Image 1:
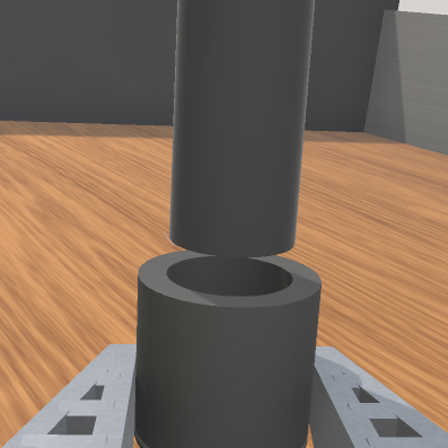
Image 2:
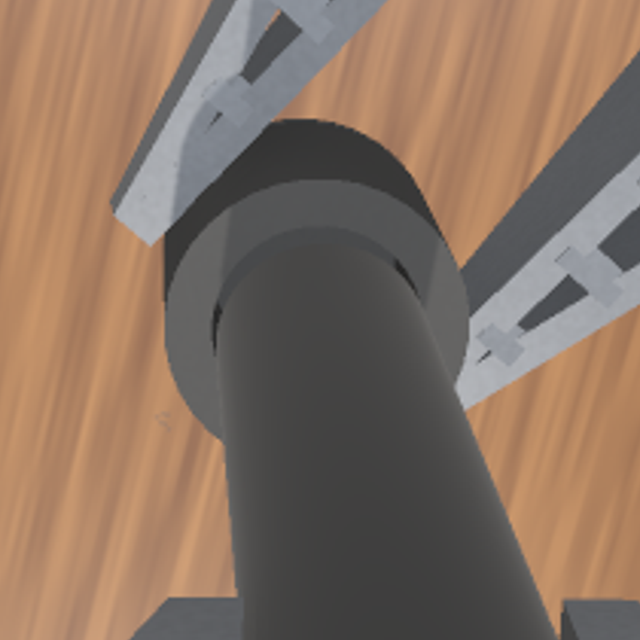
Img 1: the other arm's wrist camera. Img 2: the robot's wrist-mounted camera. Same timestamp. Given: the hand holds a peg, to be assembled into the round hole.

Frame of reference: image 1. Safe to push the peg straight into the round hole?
Yes. It's lined up and straight, so slide it straight in.
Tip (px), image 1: (232, 238)
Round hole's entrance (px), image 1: (229, 274)
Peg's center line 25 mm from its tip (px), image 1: (243, 50)
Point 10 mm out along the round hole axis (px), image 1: (233, 204)
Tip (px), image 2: (322, 346)
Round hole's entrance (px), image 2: (318, 328)
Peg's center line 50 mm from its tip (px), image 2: (384, 603)
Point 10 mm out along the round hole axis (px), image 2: (327, 366)
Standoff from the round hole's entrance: 5.2 mm
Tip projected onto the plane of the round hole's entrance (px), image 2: (318, 327)
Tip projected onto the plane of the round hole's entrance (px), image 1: (230, 274)
